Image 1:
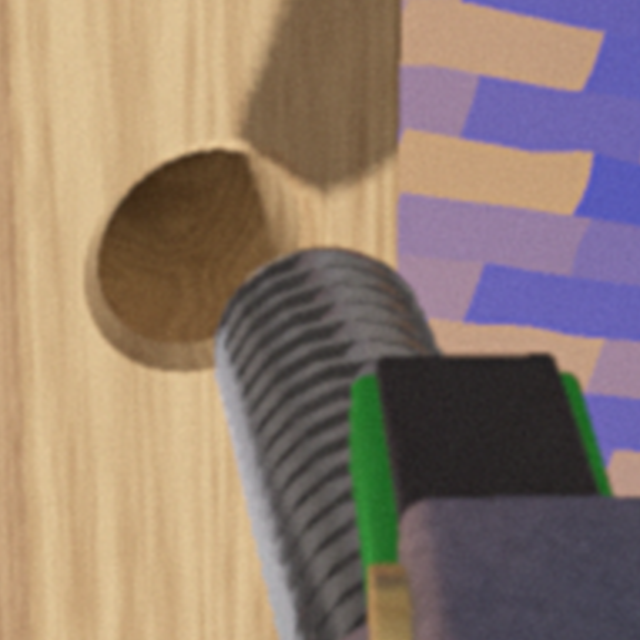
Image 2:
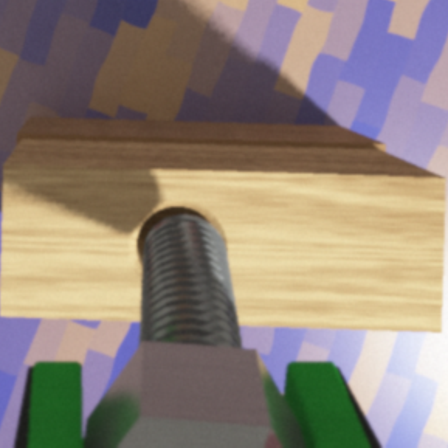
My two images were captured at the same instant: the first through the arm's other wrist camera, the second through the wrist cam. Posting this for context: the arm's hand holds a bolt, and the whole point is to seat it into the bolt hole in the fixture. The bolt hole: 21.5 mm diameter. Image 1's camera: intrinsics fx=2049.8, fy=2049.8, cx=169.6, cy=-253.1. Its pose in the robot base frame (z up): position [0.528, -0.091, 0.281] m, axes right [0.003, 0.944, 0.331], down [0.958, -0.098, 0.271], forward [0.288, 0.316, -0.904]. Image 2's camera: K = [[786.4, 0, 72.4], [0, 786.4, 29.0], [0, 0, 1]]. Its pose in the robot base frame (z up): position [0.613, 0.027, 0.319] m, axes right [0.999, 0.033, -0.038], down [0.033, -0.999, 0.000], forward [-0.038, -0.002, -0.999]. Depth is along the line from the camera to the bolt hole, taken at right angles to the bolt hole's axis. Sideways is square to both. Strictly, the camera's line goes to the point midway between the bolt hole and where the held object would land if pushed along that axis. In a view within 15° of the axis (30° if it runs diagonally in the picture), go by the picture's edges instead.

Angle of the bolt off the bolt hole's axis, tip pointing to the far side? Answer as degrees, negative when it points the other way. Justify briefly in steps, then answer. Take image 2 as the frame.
If it were straight, the bolt would be seen about 17° from end-on
It's seen about 29° from end-on
Its tail end leans 29 - 17 = 12° to the far side, so its tip points to the near side
=> -12
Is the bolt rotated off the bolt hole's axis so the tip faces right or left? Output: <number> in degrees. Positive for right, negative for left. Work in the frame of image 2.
8
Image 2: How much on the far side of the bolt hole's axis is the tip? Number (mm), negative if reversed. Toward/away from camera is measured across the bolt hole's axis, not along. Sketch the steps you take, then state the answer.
Image 2: tip at (184, 251), bolt hole at (178, 249)
Image 1: tip at (317, 339), bolt hole at (207, 257)
Let g be the gap along the axis, d the offset away from image 2's camera, and s the offset to the right in image 2
s ≈ 1.4 mm
In image 2 it looks 0.9 mm out along the axis: 0.28 g + 0.96 d - 0.01 s = 0.9
In image 1 it looks 11.8 mm out along the axis: 0.59 g - 0.13 d + 0.8 s = 11.8
Solving: g = 17.2 mm, d = -4.1 mm
=> -4.1
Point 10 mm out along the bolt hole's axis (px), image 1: (244, 310)
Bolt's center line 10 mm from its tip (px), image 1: (338, 398)
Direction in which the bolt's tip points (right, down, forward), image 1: [-0.11, -0.22, 0.97]
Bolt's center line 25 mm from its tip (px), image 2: (188, 311)
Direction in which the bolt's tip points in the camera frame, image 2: [0.11, -0.23, 0.97]
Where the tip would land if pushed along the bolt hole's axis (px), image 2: (177, 232)
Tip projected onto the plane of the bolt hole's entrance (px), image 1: (248, 247)
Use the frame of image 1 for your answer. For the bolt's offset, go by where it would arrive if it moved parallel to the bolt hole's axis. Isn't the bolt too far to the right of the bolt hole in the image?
Yes
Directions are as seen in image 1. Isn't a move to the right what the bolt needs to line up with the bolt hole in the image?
No
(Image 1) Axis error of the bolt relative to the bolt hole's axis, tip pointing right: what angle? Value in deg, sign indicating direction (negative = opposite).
9
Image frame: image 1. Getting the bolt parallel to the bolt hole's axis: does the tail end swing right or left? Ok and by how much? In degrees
9° right
